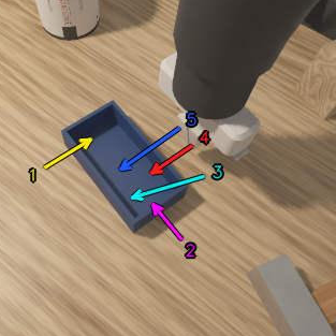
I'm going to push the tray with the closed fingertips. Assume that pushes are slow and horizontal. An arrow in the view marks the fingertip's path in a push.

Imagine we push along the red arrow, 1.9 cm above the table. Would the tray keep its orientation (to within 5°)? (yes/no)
no
